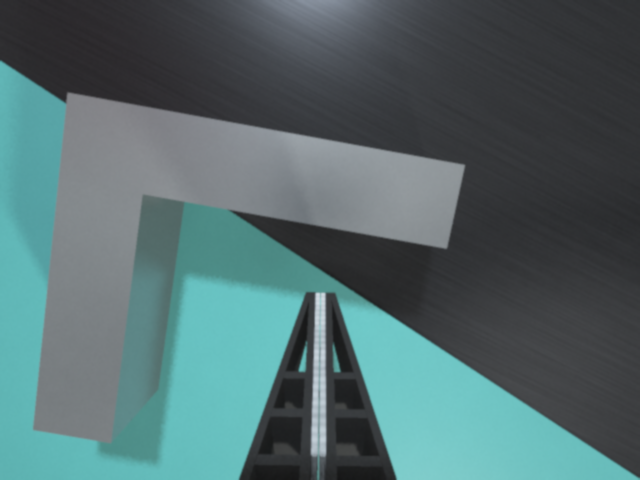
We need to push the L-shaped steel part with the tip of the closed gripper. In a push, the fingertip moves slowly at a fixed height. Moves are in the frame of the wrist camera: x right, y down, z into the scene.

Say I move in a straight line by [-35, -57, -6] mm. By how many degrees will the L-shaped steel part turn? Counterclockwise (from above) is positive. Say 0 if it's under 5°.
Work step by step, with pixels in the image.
The push goes from [320, 307] to [176, 82].
In the image, it goes mostly up.
The center of mass is at [205, 228].
The push's line passes right of the center of mass.
Pushing up, right of the center of mass, turns it counterclockwise.
Answer: 38
